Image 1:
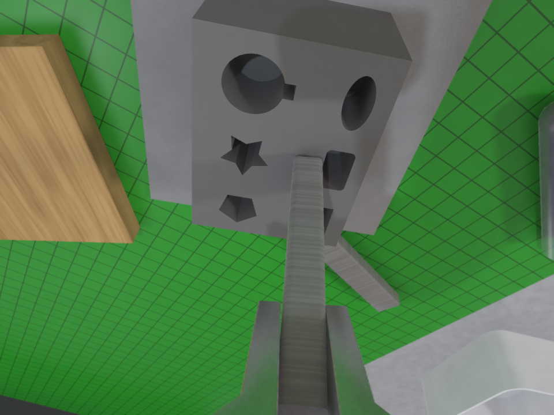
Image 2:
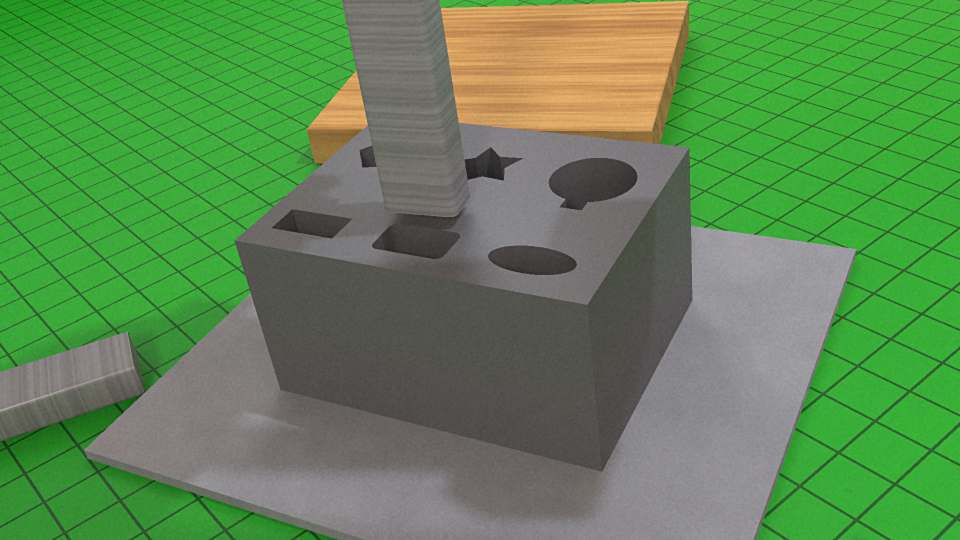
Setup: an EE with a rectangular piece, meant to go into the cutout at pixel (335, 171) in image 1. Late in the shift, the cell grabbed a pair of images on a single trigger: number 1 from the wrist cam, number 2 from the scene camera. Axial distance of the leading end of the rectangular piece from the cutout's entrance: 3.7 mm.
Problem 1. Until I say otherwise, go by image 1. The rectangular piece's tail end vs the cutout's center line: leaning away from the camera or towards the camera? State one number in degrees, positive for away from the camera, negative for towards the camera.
0
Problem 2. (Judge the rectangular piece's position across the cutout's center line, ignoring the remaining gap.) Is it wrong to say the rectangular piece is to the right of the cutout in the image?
Yes
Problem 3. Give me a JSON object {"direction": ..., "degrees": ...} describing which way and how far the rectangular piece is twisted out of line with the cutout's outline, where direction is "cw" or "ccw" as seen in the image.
{"direction": "ccw", "degrees": 6}
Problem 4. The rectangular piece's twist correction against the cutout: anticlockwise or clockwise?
The twist correction is clockwise.
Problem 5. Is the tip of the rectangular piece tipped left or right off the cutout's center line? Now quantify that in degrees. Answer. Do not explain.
0°
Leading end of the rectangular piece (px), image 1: (306,176)
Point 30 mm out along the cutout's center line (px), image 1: (338,217)
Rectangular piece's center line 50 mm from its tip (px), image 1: (303,264)
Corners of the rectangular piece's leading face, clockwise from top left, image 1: (293,155), (323,158), (317,195), (290,193)
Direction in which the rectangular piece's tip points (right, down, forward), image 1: [0.07, -0.69, 0.72]
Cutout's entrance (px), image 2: (415,240)
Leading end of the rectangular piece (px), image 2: (427,202)
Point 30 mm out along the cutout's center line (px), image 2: (396,141)
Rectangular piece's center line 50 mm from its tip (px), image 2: (396,30)
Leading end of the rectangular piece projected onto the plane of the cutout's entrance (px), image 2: (429,214)
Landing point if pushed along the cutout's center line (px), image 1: (306,171)
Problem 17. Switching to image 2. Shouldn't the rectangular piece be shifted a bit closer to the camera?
Yes
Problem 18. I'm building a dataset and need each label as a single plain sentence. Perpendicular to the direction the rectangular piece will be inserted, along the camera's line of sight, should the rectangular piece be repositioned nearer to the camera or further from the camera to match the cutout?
It should be repositioned nearer to the camera.
